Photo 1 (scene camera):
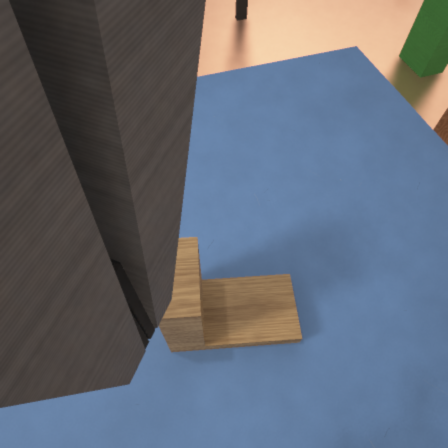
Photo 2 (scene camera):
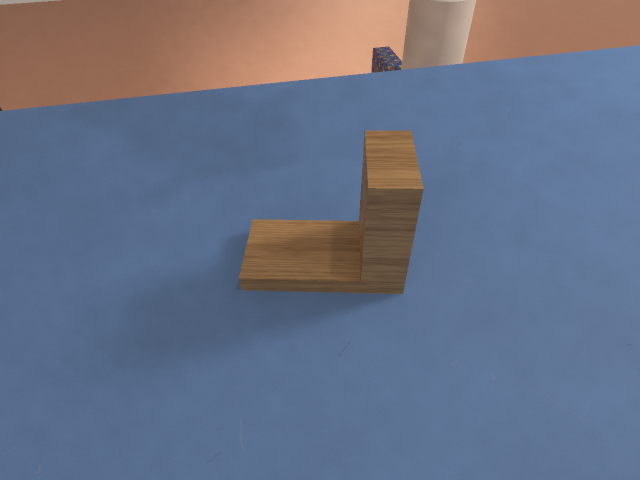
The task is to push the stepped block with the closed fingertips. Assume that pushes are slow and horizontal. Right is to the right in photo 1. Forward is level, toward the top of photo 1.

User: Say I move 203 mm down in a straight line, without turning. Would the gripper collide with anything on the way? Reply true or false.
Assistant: true
